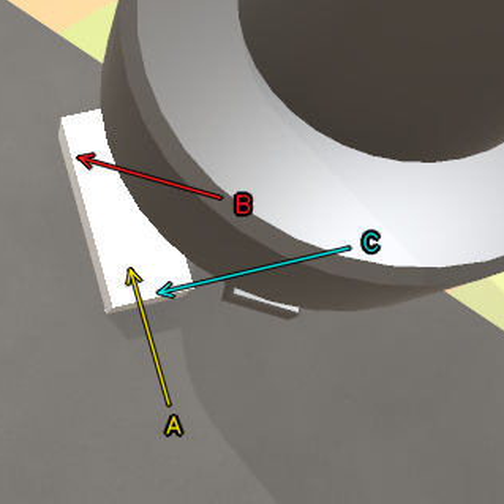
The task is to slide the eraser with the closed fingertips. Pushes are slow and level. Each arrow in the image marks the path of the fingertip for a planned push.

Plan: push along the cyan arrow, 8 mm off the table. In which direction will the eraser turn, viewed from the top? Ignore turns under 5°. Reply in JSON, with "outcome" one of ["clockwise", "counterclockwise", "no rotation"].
{"outcome": "clockwise"}
